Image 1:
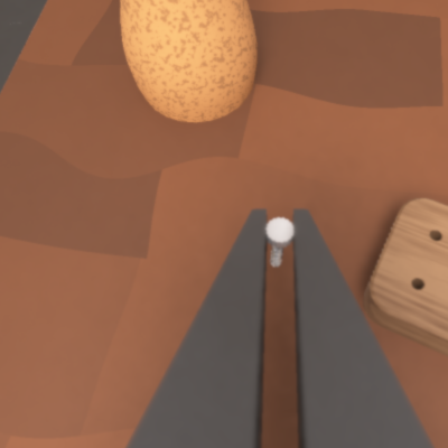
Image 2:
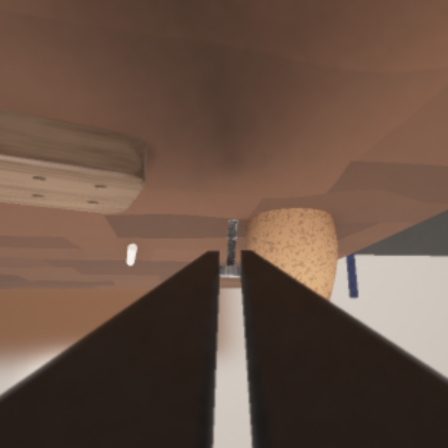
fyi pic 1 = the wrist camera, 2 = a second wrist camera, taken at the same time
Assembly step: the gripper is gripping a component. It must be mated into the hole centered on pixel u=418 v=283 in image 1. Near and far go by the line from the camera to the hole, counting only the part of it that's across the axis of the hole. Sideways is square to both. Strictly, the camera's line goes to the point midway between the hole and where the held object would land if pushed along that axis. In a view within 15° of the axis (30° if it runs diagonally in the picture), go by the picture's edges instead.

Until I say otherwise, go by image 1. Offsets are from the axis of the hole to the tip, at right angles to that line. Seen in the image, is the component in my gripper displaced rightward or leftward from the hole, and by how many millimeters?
Leftward, 41 mm
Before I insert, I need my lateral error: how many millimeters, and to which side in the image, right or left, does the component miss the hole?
41 mm, left
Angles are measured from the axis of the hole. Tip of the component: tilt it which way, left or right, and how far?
2° to the right
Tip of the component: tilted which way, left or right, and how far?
2° to the left
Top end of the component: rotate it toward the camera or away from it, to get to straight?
Toward
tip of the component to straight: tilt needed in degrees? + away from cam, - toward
+5°
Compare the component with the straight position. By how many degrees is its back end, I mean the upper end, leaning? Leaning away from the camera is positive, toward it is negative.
+5°
